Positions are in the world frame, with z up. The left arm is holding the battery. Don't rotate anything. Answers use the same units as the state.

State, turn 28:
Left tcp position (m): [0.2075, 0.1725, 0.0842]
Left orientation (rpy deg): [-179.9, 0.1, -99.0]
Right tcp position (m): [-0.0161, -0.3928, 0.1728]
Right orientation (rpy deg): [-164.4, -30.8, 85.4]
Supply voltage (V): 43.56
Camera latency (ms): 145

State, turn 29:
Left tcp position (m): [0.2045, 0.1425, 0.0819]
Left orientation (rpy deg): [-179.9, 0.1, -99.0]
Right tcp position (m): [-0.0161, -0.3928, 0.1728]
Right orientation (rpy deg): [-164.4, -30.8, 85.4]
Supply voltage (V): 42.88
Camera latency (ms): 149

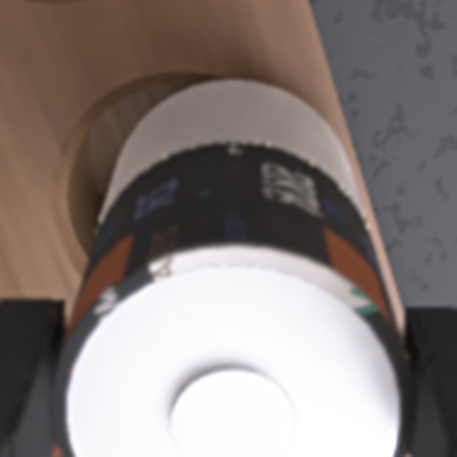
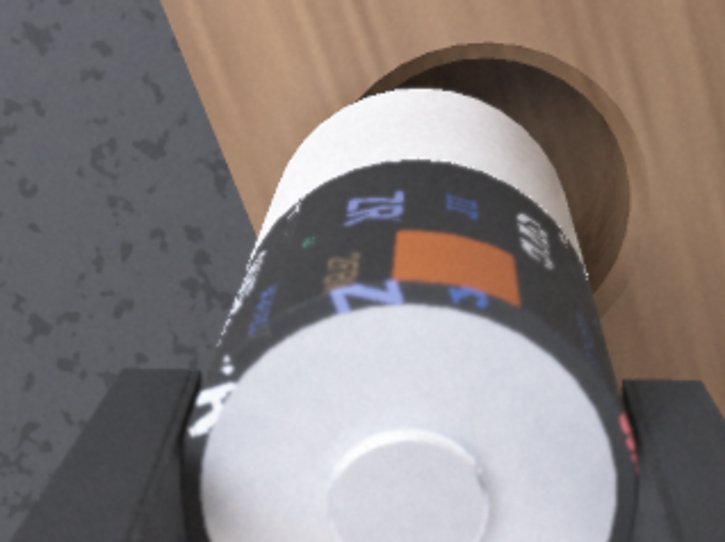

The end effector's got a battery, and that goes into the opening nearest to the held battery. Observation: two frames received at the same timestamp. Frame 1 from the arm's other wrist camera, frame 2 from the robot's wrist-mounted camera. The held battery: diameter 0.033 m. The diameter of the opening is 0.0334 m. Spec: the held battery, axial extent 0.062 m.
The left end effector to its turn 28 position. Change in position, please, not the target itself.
[0.0030, 0.0300, 0.0023]

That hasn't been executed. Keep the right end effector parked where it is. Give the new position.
[-0.0161, -0.3928, 0.1728]
